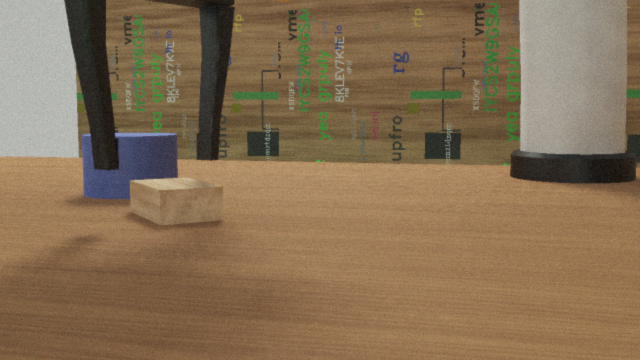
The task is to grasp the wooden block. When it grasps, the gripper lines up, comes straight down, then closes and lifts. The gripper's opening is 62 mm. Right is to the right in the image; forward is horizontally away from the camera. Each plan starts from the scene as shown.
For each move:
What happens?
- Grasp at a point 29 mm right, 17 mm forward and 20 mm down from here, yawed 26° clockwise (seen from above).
A finger hits the wooden block on the way in.
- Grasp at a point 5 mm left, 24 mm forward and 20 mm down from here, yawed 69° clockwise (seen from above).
It slips out as the fingers close.
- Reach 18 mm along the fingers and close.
It's held firmly, and lifts cleanly.
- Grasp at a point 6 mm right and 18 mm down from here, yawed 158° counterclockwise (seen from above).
It's held firmly, and lifts cleanly.
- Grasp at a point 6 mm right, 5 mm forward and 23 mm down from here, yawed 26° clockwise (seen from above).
It's held firmly, and lifts cleanly.
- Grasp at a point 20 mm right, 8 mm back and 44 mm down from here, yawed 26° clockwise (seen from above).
A finger hits the table on the way in.
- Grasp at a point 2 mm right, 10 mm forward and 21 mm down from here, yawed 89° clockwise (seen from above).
A finger hits the wooden block on the way in.
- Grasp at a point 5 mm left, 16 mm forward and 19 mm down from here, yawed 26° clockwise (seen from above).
It's held firmly, and lifts cleanly.
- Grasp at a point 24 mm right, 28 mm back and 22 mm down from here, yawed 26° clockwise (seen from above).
The fingers miss it, and close on air.
